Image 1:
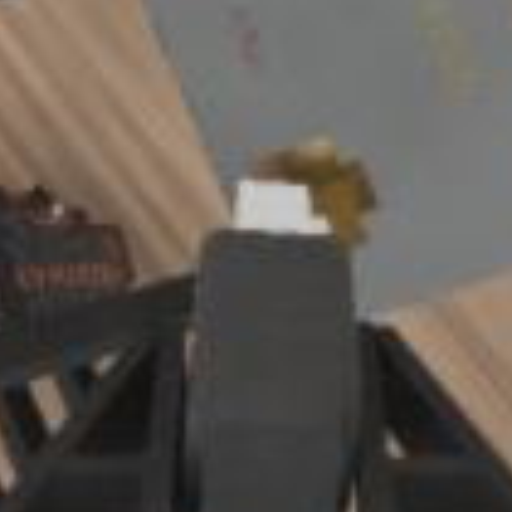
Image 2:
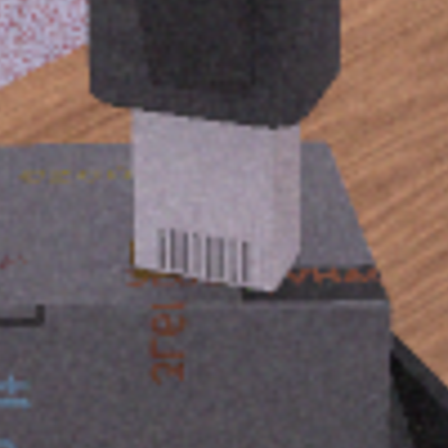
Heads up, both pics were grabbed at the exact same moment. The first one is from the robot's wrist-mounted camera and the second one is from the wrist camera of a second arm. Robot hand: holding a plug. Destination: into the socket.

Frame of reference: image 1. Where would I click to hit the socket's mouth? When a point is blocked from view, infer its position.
[314, 202]

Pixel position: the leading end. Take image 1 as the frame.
[268, 236]

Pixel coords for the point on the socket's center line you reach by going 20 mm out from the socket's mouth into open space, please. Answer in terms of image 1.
[329, 310]

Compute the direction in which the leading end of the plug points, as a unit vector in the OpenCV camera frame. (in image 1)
[0.00, -0.26, 0.97]

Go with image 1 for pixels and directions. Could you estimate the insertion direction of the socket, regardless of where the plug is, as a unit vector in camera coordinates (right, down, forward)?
[-0.03, -0.27, 0.96]

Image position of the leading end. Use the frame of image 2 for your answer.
[217, 262]

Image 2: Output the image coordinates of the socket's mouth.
[203, 257]

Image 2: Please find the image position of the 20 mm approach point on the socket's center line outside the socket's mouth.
[205, 30]

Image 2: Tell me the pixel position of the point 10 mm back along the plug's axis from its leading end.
[216, 147]

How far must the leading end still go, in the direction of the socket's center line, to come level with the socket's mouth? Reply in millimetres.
2 mm

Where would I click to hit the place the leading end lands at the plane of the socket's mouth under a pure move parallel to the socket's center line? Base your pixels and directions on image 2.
[217, 286]

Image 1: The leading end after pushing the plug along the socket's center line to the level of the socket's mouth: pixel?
[268, 225]

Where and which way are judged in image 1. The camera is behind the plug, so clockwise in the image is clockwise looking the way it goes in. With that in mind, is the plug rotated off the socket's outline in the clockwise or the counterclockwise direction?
It's rotated off in the clockwise direction.

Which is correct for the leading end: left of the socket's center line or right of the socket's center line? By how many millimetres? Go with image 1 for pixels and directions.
5 mm left

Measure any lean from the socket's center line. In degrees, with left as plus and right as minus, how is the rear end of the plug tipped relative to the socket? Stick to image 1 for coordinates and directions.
+2°

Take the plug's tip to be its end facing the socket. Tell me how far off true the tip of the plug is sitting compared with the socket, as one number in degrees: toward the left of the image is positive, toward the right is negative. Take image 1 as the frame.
-2°

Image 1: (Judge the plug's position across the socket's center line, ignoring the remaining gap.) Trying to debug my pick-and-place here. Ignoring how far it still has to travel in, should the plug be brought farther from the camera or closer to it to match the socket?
Closer

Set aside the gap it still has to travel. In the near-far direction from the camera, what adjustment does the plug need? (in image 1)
Move it nearer the camera.

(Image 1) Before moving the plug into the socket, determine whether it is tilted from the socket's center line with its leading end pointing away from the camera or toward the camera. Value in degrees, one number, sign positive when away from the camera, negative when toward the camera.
1
